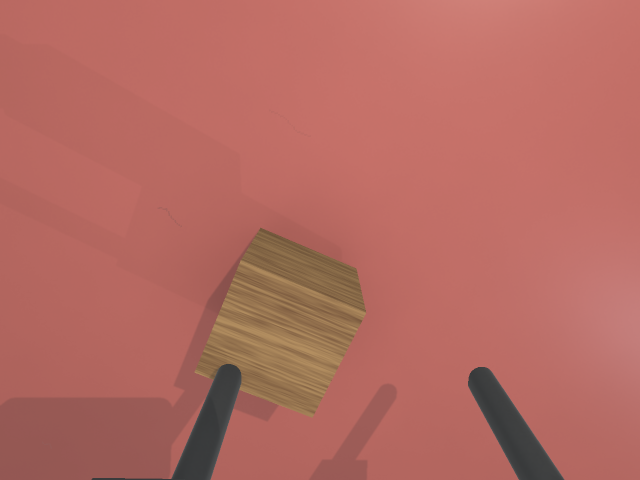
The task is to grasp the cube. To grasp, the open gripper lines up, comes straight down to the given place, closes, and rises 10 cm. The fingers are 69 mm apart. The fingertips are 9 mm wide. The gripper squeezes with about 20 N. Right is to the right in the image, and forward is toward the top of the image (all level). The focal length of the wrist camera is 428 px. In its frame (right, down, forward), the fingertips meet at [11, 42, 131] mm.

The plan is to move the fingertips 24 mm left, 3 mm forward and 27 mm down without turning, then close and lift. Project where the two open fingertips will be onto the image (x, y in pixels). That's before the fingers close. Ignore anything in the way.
[189, 327] and [378, 329]

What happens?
It's held firmly, and lifts cleanly.

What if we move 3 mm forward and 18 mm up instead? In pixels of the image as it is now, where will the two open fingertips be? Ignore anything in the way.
[228, 404] and [490, 407]

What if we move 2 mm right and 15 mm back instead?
[251, 416] and [470, 419]
